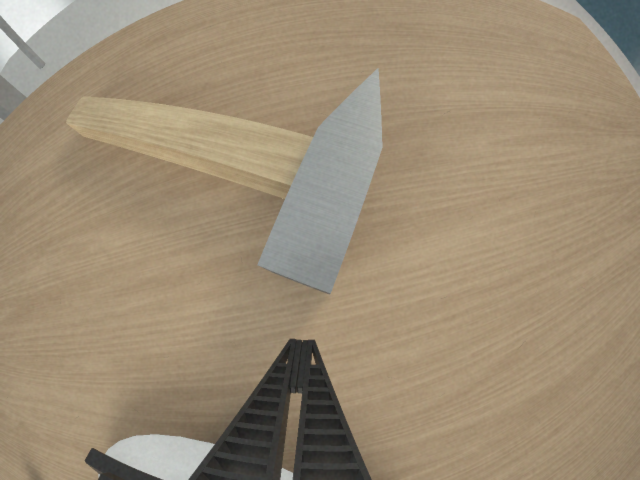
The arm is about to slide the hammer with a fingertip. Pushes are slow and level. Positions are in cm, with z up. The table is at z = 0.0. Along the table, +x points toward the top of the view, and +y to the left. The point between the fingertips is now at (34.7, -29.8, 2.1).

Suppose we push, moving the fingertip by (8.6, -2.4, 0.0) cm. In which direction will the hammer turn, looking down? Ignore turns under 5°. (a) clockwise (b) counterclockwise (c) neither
b

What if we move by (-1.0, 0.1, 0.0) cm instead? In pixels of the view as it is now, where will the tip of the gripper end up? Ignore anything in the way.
(299, 365)

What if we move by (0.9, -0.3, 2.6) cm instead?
(306, 330)
